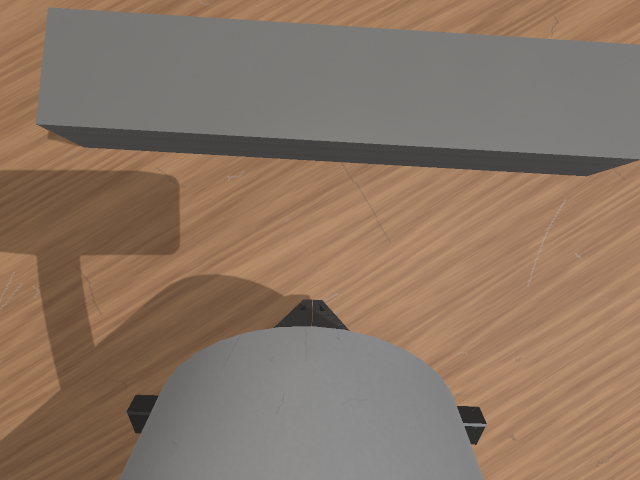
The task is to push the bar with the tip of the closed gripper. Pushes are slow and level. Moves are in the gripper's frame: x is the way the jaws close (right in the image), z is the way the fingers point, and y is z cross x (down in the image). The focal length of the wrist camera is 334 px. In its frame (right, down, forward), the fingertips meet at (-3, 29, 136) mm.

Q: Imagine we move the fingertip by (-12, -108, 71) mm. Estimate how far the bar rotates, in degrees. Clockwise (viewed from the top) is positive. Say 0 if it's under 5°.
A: 33
